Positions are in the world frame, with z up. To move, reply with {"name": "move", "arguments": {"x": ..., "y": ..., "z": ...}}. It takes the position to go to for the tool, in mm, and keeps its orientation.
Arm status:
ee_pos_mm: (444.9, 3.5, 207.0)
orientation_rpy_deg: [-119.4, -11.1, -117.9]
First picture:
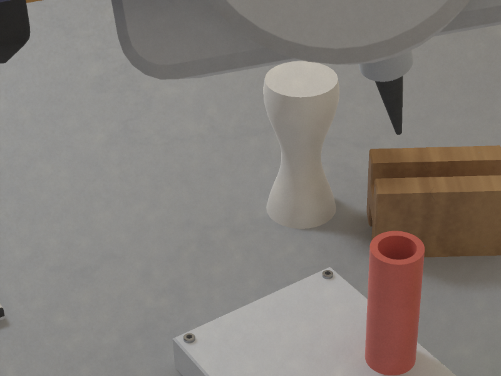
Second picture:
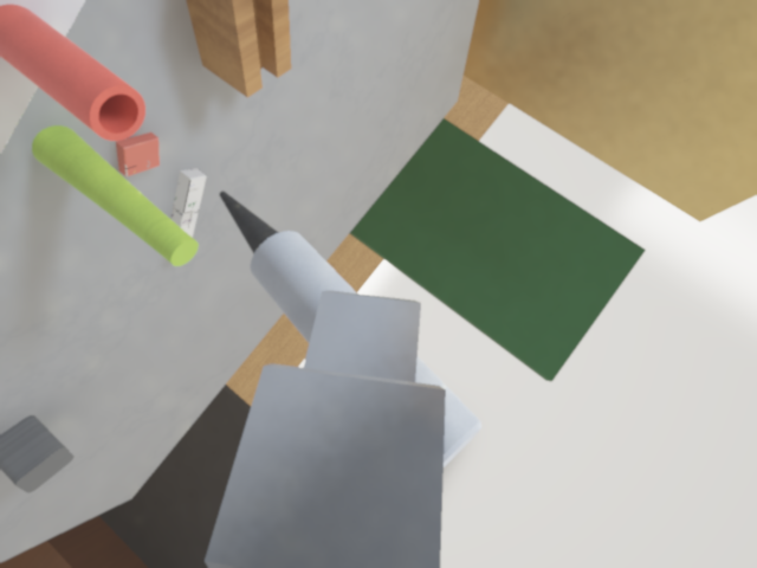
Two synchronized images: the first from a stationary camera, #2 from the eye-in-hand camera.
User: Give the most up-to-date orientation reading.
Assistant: [-119.4, -11.1, -117.9]
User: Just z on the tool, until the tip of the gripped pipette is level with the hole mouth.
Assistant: {"name": "move", "arguments": {"x": 444.9, "y": 3.5, "z": 152.3}}
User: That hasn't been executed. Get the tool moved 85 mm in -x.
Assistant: {"name": "move", "arguments": {"x": 359.9, "y": 3.5, "z": 207.0}}
